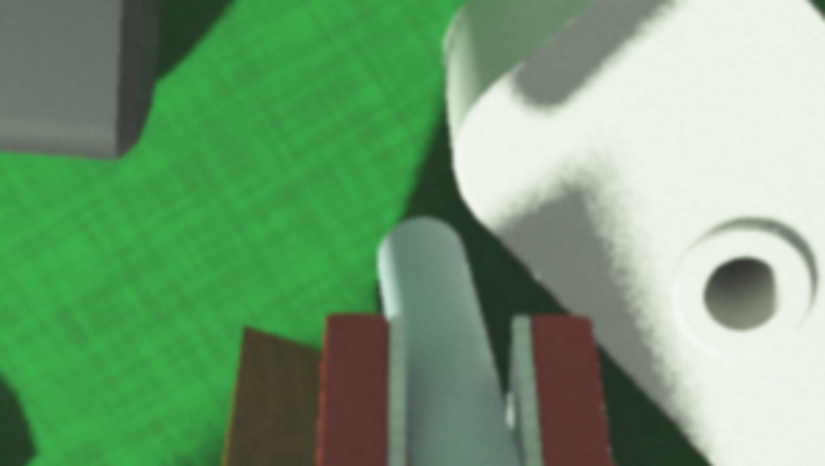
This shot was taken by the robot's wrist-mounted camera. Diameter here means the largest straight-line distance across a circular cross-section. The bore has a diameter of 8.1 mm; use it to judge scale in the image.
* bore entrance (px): (743, 293)
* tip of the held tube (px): (421, 258)
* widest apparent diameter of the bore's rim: 83 px
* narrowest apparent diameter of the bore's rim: 75 px
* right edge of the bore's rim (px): (783, 283)
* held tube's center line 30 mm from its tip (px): (451, 403)
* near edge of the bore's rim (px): (734, 257)
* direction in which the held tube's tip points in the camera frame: [-0.05, -0.34, 0.94]
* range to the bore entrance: 20.8 cm
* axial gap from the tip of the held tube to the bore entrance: 13.5 mm
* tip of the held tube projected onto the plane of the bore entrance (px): (418, 210)
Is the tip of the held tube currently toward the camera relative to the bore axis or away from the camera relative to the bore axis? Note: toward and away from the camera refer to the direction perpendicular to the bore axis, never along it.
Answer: toward
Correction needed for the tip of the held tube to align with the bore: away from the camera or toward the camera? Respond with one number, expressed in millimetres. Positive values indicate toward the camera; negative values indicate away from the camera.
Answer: -17.3
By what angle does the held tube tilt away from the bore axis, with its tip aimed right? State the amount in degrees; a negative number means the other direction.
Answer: -3
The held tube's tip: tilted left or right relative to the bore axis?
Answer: left
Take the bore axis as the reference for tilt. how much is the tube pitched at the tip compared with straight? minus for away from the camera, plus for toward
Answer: +3°
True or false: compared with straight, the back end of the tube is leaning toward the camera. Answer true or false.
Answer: false
